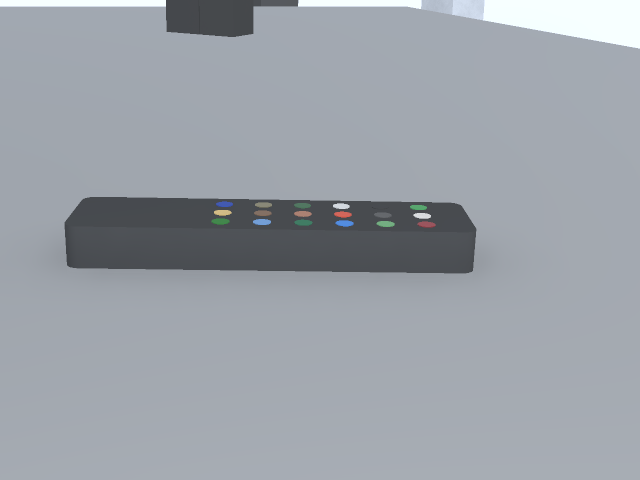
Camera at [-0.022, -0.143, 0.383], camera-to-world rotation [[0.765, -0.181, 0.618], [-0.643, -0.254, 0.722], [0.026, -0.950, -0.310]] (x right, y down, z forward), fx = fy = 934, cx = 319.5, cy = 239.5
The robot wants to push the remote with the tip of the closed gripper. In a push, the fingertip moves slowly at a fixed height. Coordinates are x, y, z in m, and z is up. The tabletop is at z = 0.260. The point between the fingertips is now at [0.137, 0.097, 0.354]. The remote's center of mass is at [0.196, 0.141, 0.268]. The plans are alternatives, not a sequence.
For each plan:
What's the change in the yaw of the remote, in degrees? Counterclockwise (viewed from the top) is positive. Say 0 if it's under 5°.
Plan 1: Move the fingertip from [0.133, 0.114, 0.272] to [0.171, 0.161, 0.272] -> -19
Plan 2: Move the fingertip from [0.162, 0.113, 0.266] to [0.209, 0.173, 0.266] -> -36
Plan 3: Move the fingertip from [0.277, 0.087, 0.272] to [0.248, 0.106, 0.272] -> 0
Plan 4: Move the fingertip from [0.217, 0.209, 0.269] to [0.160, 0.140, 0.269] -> 35
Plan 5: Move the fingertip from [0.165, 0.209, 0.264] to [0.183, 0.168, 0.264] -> 12
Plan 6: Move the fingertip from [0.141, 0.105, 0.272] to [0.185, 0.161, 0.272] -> -25
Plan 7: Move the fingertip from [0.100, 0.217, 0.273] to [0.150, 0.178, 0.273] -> 0
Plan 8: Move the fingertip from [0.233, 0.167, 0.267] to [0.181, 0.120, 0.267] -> -30
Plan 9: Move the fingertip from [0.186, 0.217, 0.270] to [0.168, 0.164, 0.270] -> 19
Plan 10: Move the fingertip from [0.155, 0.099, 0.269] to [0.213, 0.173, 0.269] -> -29
